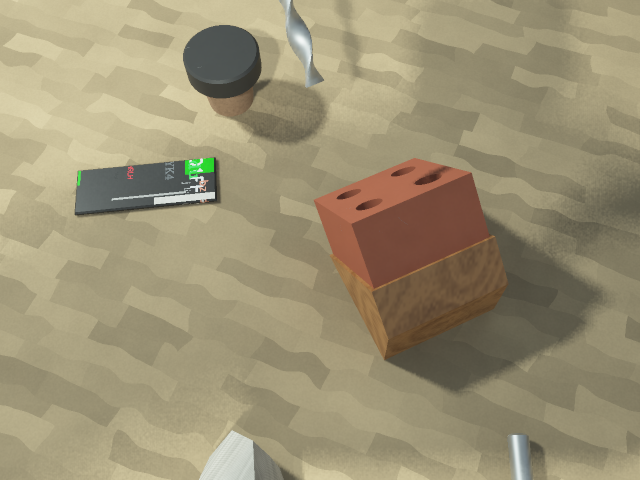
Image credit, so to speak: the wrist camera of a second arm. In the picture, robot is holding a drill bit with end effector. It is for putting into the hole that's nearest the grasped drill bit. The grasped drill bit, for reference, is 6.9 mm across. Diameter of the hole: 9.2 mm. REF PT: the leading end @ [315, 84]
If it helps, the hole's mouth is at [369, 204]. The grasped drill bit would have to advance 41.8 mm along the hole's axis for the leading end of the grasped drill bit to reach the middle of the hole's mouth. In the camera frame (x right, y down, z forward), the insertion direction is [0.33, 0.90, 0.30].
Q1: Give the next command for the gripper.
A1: Shift the drill bit 4 mm right and 3 mm away from the camera. Then guide it straight in.
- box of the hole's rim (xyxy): [355, 198, 382, 210]
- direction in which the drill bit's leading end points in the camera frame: [0.33, 0.90, 0.30]
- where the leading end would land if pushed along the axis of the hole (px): [358, 210]
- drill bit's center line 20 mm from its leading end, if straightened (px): [292, 17]
